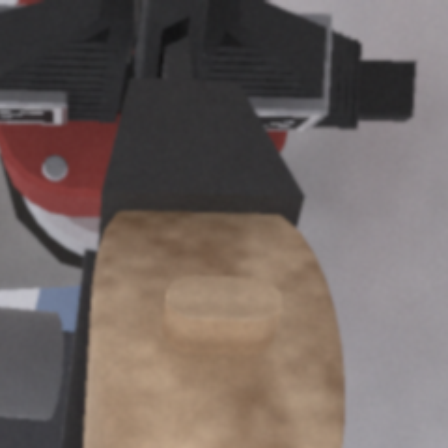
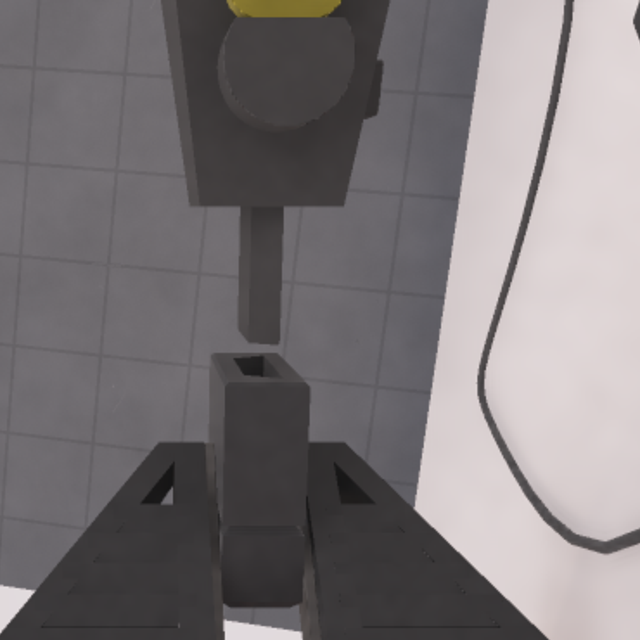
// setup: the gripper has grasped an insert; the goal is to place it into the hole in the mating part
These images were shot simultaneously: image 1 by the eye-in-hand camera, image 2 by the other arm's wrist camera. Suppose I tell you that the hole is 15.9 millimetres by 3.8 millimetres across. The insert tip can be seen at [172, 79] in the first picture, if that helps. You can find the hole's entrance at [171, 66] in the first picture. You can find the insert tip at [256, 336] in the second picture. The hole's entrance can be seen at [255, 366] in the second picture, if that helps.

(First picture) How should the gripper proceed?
It's lined up and straight, so slide it straight in.
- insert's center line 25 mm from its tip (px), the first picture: [180, 196]
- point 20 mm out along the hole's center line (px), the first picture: [177, 154]
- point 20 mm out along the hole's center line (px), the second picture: [260, 175]
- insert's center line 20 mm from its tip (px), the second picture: [261, 143]
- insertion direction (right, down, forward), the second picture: [0.00, 0.98, 0.21]
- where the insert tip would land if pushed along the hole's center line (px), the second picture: [255, 366]
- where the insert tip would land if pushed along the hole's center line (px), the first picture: [171, 66]

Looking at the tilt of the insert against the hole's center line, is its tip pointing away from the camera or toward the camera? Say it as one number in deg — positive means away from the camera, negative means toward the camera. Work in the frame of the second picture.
0
